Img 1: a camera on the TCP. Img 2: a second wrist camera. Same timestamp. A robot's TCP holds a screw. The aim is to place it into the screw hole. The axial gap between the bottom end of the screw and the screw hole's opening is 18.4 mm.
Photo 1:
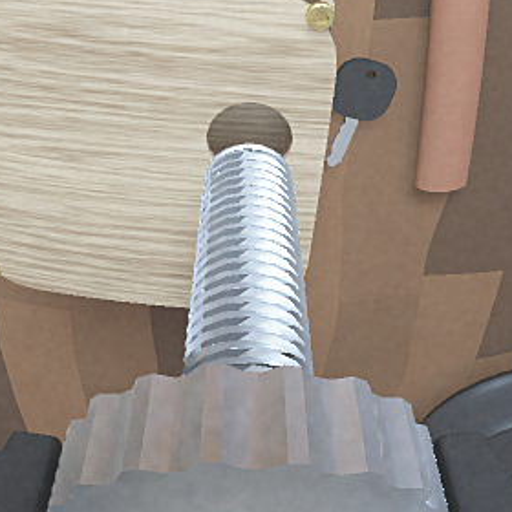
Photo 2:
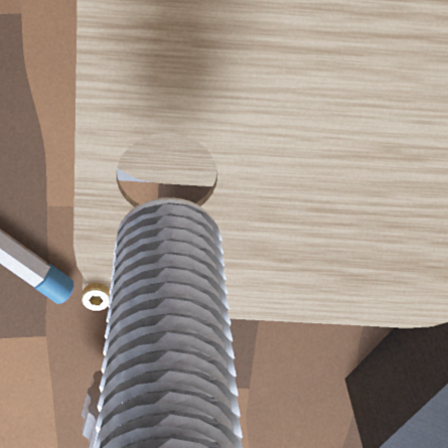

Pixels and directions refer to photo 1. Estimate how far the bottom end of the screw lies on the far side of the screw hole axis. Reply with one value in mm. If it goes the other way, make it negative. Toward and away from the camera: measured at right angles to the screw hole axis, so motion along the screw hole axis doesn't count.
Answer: -1
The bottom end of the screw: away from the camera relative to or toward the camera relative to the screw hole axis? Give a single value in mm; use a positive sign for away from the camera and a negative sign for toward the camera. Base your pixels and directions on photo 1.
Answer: -1
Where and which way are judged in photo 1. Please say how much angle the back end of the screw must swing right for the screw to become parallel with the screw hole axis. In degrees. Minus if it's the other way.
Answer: 0
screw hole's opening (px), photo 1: [249, 140]
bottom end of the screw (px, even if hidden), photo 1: [248, 178]
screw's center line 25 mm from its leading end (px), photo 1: [248, 250]
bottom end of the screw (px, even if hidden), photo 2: [168, 237]
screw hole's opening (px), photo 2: [166, 176]
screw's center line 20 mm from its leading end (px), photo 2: [168, 320]
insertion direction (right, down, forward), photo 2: [0.00, -0.45, 0.90]
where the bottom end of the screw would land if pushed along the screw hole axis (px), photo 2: [168, 178]
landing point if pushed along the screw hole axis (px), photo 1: [248, 138]
